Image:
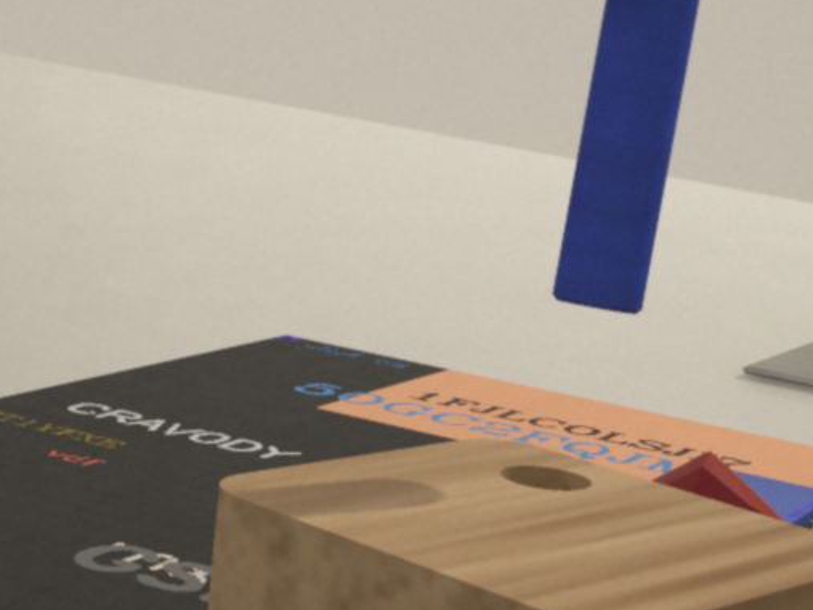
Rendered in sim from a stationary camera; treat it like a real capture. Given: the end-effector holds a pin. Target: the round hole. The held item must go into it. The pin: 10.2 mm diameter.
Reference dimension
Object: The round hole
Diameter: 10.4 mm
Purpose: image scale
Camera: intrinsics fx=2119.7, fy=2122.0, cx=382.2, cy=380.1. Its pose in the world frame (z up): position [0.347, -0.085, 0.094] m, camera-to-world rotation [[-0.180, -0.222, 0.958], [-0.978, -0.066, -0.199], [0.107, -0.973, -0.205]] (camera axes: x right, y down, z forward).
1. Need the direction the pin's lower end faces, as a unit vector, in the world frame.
[-0.10, 0.09, -0.99]
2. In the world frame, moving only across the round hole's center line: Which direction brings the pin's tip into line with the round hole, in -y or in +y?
+y
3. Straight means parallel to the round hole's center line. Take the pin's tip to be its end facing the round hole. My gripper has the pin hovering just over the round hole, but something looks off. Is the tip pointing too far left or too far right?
Too far left.
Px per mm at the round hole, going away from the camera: 2.1
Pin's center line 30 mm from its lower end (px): [645, 40]
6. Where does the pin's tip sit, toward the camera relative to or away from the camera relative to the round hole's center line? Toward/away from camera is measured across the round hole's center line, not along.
Away
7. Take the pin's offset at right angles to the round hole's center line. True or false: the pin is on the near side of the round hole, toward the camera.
False
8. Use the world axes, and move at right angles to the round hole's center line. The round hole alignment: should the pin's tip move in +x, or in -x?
-x
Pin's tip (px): [596, 307]
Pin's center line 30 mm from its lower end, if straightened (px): [631, 37]
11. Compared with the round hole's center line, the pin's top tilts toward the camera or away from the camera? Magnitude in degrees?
Away, 7°
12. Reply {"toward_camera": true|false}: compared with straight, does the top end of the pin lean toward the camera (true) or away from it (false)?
{"toward_camera": false}
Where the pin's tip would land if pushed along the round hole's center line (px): [574, 473]
